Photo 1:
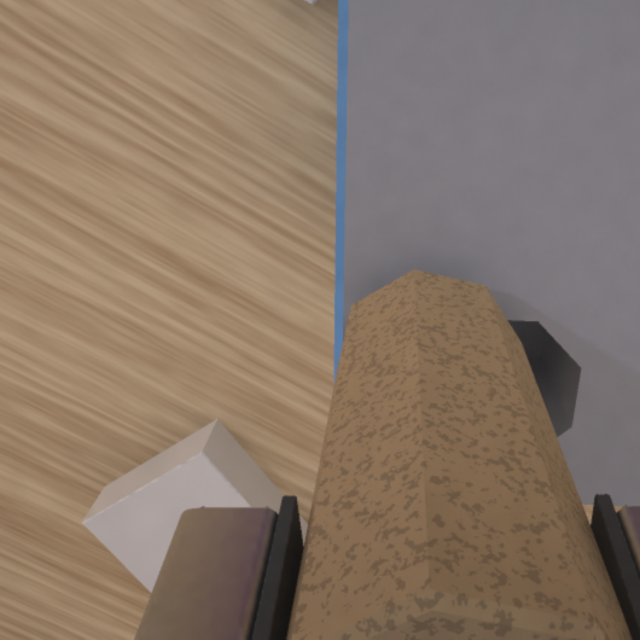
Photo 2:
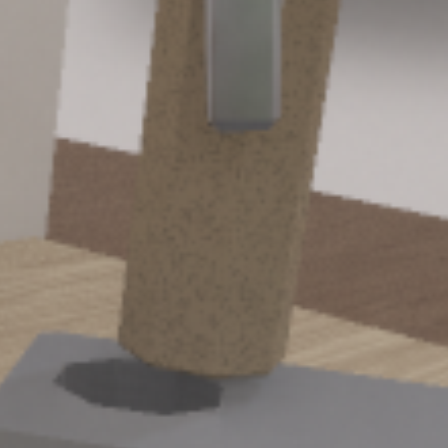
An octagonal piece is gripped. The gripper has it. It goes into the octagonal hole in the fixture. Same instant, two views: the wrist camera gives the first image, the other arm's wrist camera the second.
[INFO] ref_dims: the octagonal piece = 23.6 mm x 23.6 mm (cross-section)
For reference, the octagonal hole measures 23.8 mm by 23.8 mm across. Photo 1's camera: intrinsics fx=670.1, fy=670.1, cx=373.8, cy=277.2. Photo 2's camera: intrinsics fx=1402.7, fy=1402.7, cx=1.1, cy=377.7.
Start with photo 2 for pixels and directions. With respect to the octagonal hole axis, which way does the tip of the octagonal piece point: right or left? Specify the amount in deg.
0 degrees

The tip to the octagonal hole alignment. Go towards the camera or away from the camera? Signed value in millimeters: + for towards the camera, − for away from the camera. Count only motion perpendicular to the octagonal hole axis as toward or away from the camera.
10

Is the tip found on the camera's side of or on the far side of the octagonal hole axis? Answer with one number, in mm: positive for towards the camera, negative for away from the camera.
-10
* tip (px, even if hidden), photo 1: (427, 353)
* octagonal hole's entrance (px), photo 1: (494, 394)
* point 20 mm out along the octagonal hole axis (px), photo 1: (516, 480)
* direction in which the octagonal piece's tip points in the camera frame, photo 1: [0.04, -0.35, 0.94]
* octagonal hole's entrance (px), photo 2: (139, 385)
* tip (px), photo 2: (200, 354)
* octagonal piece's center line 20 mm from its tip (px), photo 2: (218, 224)
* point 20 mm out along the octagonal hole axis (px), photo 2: (155, 251)
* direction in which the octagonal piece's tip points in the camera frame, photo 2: [-0.09, 0.95, 0.31]
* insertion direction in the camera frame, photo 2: [-0.09, 0.95, 0.31]
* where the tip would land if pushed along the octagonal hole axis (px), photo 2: (198, 373)
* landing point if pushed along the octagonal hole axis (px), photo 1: (427, 343)
